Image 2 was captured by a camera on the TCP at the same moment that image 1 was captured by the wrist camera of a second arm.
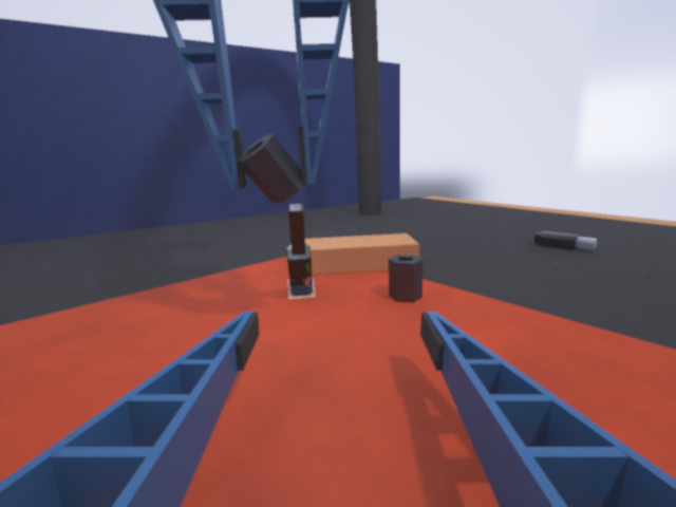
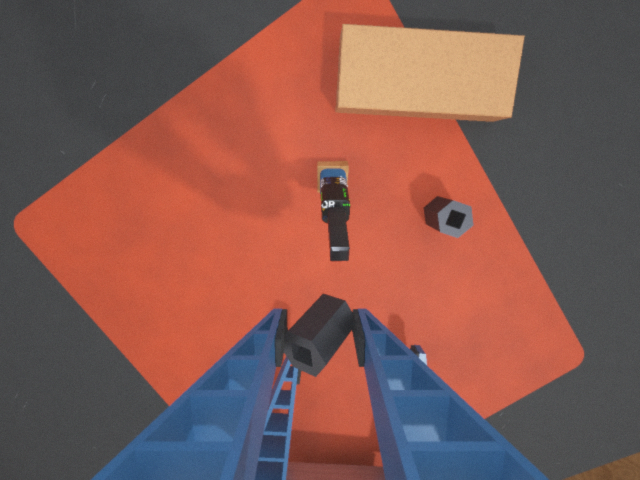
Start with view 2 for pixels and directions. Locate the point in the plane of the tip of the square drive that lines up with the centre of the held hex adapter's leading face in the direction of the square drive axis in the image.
[333, 278]
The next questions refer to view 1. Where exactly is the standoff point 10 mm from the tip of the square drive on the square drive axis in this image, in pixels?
[294, 193]
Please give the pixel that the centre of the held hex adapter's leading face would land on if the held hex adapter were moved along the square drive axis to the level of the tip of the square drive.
[291, 223]
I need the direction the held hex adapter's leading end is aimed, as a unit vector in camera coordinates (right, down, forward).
[0.54, 0.67, 0.51]
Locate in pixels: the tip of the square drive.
[295, 207]
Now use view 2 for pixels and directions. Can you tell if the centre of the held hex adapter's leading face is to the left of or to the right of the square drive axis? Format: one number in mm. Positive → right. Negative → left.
-4.3
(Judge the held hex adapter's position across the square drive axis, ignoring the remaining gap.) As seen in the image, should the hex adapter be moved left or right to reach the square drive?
Right
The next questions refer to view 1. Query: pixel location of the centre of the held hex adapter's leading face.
[288, 190]
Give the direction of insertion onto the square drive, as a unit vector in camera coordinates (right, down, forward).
[-0.02, 0.76, 0.65]
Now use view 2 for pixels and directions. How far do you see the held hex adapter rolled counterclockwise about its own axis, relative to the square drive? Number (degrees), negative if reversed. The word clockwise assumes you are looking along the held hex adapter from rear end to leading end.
7.5
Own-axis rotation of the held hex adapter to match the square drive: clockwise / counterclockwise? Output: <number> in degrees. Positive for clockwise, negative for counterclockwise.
7.5
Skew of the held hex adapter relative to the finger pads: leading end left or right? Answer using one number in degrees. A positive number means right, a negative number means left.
31.8
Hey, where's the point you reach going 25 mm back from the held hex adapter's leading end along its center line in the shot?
[306, 349]
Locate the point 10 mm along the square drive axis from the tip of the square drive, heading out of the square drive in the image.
[341, 270]
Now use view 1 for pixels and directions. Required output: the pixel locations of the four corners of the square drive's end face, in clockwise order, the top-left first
[289, 204], [301, 203], [302, 210], [289, 211]
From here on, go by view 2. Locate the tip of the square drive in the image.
[339, 256]
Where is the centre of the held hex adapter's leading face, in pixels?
[335, 313]
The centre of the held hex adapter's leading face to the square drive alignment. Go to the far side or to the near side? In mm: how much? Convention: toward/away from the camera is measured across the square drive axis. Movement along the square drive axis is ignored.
Near side, 15.7 mm
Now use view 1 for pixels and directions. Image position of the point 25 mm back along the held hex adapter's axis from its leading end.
[258, 153]
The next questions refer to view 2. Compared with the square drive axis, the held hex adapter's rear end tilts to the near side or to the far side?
Near side
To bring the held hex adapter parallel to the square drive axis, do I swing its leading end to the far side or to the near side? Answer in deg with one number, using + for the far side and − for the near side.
-11.8
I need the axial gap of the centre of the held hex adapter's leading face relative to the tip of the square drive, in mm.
22.7 mm
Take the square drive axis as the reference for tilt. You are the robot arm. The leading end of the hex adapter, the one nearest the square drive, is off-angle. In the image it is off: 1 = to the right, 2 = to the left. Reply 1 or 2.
1
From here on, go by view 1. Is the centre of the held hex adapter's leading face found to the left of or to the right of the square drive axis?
Left
